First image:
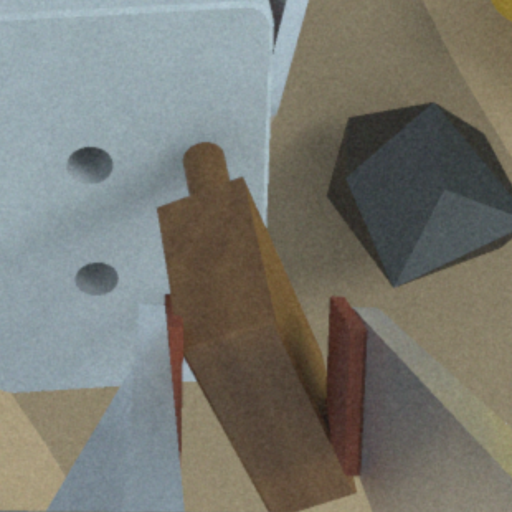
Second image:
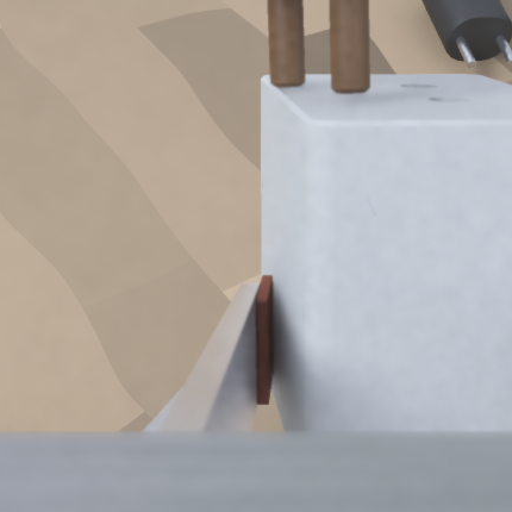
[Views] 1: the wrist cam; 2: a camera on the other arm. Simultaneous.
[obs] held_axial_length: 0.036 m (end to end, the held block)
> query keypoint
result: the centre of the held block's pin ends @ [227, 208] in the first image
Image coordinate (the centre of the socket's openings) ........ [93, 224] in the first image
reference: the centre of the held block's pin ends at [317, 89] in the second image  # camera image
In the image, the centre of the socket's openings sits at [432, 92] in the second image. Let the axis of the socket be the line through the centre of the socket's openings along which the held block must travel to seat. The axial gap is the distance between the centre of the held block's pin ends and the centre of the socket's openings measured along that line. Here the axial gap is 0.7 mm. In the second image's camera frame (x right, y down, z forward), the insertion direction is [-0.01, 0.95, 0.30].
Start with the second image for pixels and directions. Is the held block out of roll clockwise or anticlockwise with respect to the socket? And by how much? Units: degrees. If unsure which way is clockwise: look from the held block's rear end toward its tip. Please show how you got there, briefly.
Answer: Across its tip, its midline runs from [301, 90] to [333, 88]
Matched to the socket, that would run from [299, 90] to [335, 88]
So it's rolled about 20° anticlockwise
Final answer: anticlockwise, 20°
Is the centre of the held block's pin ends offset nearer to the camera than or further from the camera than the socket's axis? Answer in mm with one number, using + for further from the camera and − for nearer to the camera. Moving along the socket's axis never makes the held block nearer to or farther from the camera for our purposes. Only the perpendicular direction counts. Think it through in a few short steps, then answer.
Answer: The second image: tip at [317, 89], socket at [432, 92]
The first image: tip at [227, 208], socket at [93, 224]
Let g be the gap along the axis, d the offset away from the second image's camera, and s the offset to the right in the second image
s ≈ -15.7 mm
In the second image it looks 0.1 mm out along the axis: 0.99 g + 0.1 d + 0.01 s = 0.1
In the first image it looks -0.9 mm out along the axis: 0.62 g + 0.77 d - 0.16 s = -0.9
Solving: g = 0.8 mm, d = -5.1 mm
Final answer: -5.1
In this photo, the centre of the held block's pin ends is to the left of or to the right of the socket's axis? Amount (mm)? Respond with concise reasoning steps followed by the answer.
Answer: Tip at [317, 89], socket at [432, 92]
Gap along the axis ≈ 0.7 mm
Pushed straight in, it lands at [317, 94]
Its miss has a component of 115.0 px to the left
Scale that way ≈ 7.34 px/mm
Offset = 115.0 / 7.34 = 15.7 mm
Final answer: left, 15.7 mm
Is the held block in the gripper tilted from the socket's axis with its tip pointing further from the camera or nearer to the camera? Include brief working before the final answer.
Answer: If it were straight, the held block would be seen about 84° from end-on
It's seen about 86° from end-on
Its rear end leans 86 - 84 = 2° further from the camera, so its tip points nearer to the camera
Final answer: nearer
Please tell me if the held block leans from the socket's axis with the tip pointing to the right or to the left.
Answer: right
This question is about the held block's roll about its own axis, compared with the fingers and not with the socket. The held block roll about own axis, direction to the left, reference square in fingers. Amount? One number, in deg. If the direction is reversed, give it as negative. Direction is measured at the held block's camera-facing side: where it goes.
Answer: -22
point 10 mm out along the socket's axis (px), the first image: [97, 277]
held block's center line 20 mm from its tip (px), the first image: [251, 321]
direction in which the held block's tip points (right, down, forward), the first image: [-0.11, -0.70, 0.70]
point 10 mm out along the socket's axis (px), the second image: [435, 17]
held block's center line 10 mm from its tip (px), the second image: [315, 12]
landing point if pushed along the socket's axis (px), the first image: [226, 204]
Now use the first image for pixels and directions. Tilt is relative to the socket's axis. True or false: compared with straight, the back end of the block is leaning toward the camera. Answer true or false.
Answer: false
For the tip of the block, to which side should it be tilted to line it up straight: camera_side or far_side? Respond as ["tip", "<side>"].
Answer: ["tip", "far_side"]
